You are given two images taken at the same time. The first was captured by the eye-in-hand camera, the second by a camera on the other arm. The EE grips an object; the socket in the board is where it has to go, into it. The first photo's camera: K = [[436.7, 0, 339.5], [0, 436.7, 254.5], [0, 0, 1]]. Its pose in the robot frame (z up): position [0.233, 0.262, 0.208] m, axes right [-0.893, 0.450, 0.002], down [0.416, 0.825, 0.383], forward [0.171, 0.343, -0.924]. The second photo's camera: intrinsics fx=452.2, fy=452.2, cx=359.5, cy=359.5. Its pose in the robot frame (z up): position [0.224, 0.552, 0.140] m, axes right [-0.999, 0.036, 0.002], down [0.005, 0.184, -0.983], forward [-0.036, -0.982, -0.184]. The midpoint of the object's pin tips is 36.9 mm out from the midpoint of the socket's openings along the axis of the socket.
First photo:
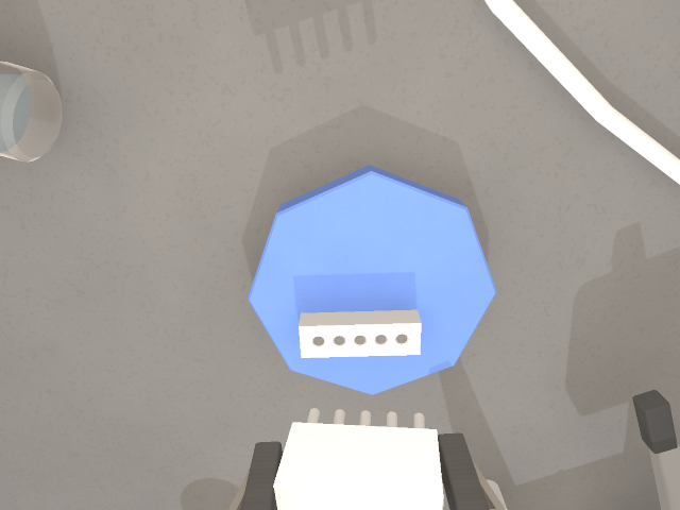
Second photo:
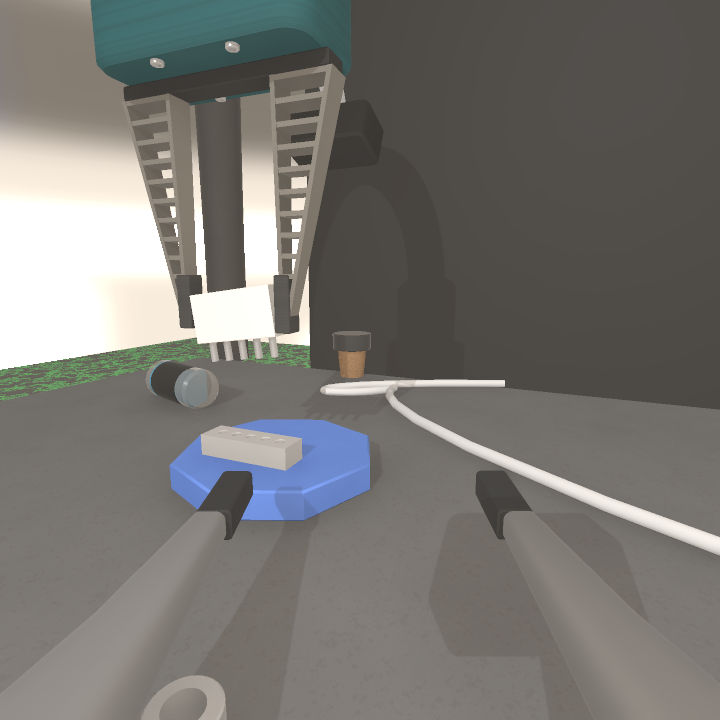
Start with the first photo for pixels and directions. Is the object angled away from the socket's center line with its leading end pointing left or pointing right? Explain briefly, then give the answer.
Leading end at x=366, y=414
30 mm back along its center line: x=357, y=503
If it were straight, that would be at x=373, y=503
The difference has a component of 15.9 px left
At about 4.1 px/mm, that's 15.9 / 4.1 = 3.9 mm
Its back end leans asin(3.9 / 30) = 7° that way, so its leading end points right
=> Right
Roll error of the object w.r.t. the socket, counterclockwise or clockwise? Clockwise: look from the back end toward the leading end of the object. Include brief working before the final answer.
Across its leading end, its midline runs from x=310, y=411 to x=423, y=417
Matched to the socket, that would run from x=310, y=410 to x=423, y=418
So it's rolled about 2° counterclockwise
=> Counterclockwise
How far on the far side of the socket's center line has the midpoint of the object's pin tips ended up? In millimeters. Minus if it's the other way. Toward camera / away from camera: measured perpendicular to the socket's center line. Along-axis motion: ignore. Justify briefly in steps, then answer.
The first photo: leading end at x=366, y=414, socket at x=360, y=340
The second photo: leading end at x=244, y=359, socket at x=250, y=436
Let g be the gap along the axis, d the offset away from the first photo's camera, and s the offset to the right in the first photo
s ≈ 0.0 mm
In the first photo it looks 22.3 mm out along the axis: 0.56 g + 0.83 d = 22.3
In the second photo it looks 34.2 mm out along the axis: 0.94 g - 0.28 d - 0.19 s = 34.2
Solving: g = 37.0 mm, d = 1.9 mm
=> +1.9
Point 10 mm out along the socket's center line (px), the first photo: x=361, y=356
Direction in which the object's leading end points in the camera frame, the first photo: [0.13, -0.39, 0.91]
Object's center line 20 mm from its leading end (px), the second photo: x=237, y=314
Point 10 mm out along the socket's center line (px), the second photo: x=249, y=415
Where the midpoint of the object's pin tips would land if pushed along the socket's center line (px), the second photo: x=248, y=437
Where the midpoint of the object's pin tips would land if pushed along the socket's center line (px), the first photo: x=360, y=345
